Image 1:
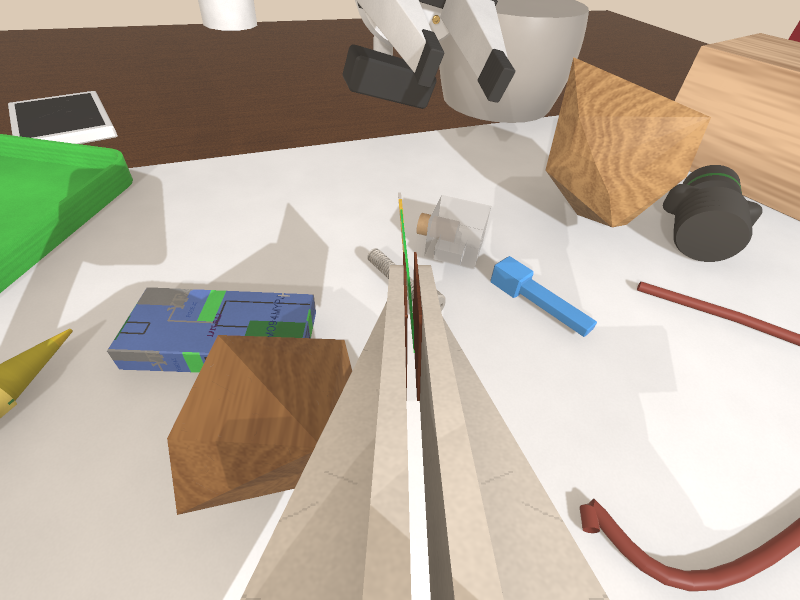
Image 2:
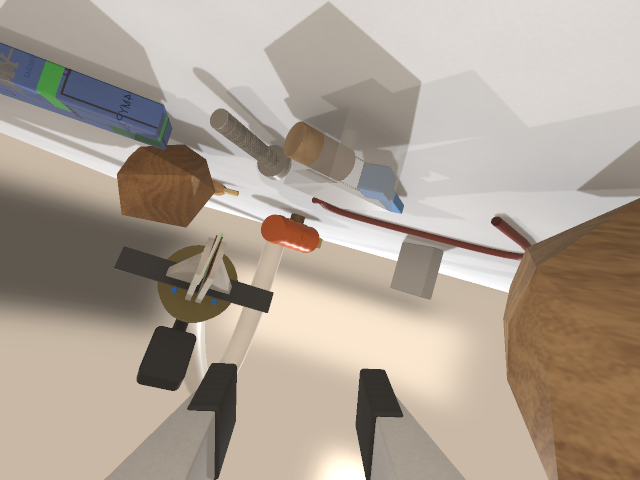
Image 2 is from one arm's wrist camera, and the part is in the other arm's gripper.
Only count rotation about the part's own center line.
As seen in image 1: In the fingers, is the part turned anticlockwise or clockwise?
anticlockwise
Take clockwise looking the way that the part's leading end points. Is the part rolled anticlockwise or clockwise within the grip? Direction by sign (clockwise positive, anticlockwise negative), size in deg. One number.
-4
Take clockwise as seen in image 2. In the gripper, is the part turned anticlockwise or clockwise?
clockwise
